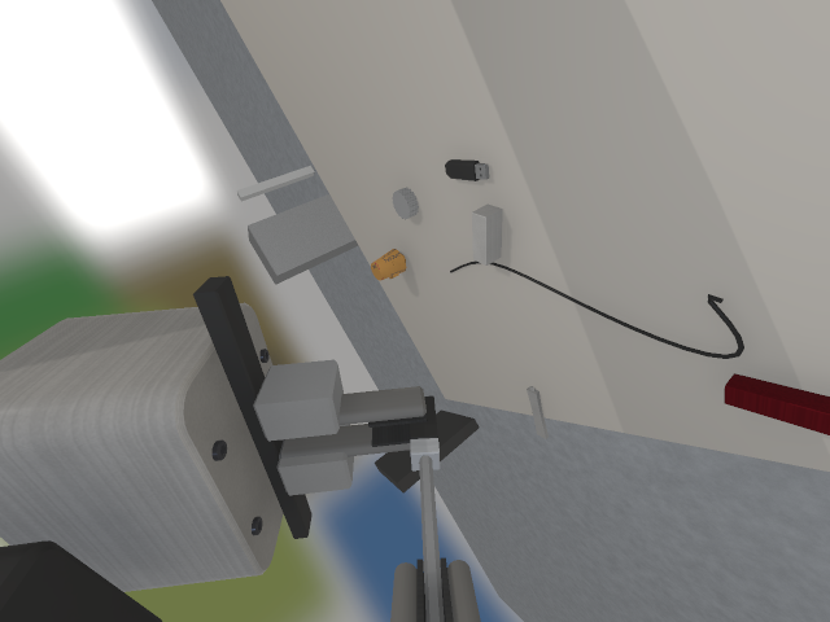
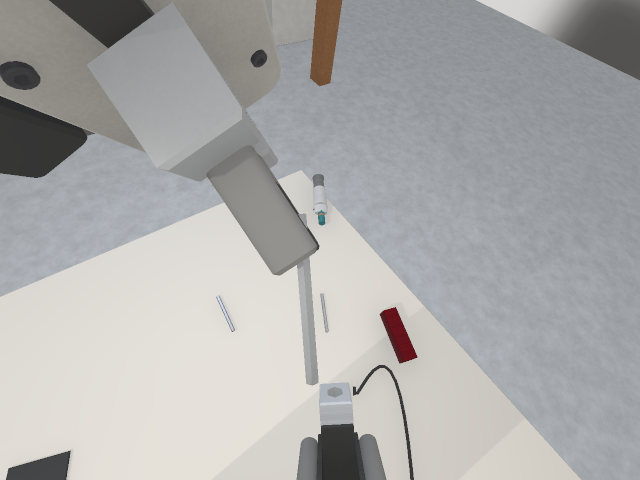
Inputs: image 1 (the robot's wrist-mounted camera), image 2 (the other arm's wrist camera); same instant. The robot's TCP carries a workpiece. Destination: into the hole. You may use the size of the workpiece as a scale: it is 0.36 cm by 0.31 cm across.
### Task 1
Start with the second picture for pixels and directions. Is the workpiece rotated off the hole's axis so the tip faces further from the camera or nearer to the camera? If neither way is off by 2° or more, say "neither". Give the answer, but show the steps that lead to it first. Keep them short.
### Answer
If it were straight, the workpiece would be seen about 59° from end-on
It's seen about 59° from end-on
Its back end leans 59 - 59 = 0°
Final answer: neither
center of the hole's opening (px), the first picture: (425, 462)
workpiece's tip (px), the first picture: (425, 458)
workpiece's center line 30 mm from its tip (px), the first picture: (433, 584)
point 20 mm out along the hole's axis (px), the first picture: (429, 533)
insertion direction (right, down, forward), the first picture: [-0.02, -0.50, 0.87]
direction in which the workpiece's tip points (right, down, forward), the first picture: [-0.02, -0.50, 0.87]
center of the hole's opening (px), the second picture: (334, 392)
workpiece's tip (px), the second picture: (312, 381)
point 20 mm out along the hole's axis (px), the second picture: (329, 313)
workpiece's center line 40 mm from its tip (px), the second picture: (300, 221)
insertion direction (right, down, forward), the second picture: [0.07, 0.99, 0.07]
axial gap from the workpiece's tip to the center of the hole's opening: 2.9 mm
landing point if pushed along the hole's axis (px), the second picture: (313, 393)
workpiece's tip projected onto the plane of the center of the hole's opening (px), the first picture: (425, 449)
